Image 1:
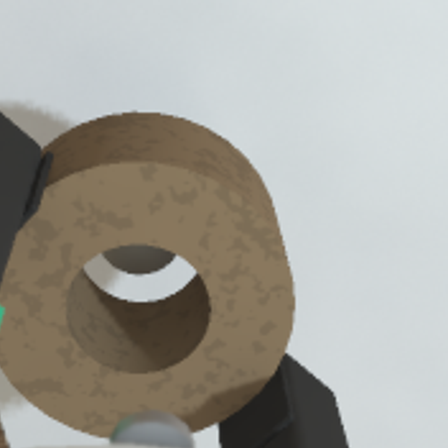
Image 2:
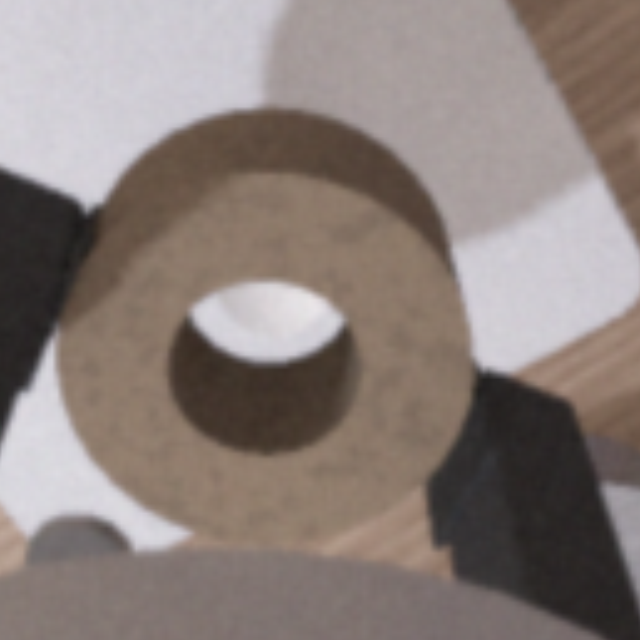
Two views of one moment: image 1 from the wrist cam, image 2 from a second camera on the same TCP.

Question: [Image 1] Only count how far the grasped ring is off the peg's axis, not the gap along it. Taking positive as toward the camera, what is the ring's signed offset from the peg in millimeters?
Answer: -0.8 mm
